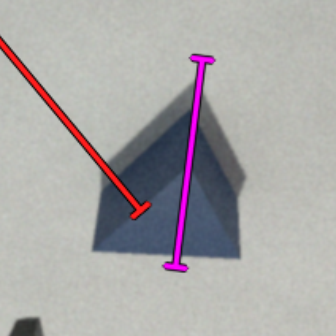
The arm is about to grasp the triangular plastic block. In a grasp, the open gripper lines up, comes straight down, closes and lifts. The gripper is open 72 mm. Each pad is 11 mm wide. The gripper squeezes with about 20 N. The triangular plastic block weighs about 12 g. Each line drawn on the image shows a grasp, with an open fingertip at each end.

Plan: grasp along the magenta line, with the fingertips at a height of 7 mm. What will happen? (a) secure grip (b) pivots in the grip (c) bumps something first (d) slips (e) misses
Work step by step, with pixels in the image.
Open fingertips: [175, 267] and [202, 59]
Way in: clear.
The fingers overlap it by 15 mm from their tips.
Width at the pads: 30 mm
Once gripped, the pads press on it head-on.
Weight: about 12 g
Center of mass: [174, 196], 6 mm horizontally from the middle of where it's gripped
The pads can hold that.
Answer: a
